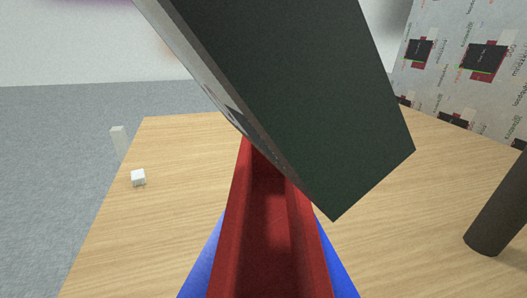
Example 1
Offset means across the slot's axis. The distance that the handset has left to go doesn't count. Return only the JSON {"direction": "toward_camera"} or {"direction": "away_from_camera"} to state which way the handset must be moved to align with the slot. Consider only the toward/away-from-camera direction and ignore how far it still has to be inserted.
{"direction": "away_from_camera"}

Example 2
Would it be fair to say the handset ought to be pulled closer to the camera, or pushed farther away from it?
pushed

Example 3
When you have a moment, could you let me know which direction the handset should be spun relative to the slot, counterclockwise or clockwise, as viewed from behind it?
Clockwise

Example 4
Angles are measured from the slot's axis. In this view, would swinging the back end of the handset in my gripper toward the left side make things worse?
Yes

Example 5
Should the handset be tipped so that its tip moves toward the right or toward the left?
Its tip should move toward the left.

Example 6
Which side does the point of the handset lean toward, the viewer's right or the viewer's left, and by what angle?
The viewer's right, 34°
